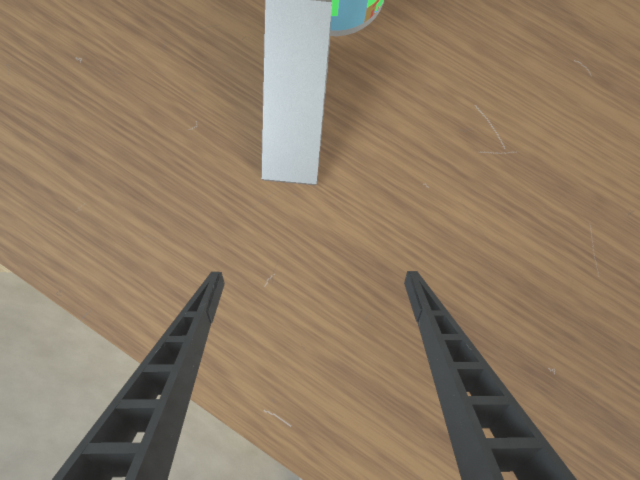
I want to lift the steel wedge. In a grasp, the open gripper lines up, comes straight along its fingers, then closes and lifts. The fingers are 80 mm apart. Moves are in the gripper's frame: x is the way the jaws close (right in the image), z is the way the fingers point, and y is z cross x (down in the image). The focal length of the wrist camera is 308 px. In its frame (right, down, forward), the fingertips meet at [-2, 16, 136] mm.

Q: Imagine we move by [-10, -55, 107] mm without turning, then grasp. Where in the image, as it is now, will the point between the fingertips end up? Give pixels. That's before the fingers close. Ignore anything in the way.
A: [297, 85]

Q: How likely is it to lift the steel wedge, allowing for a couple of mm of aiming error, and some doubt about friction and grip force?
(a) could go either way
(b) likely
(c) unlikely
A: b

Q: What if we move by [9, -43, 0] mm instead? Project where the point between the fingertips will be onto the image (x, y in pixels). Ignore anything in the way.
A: [341, 190]
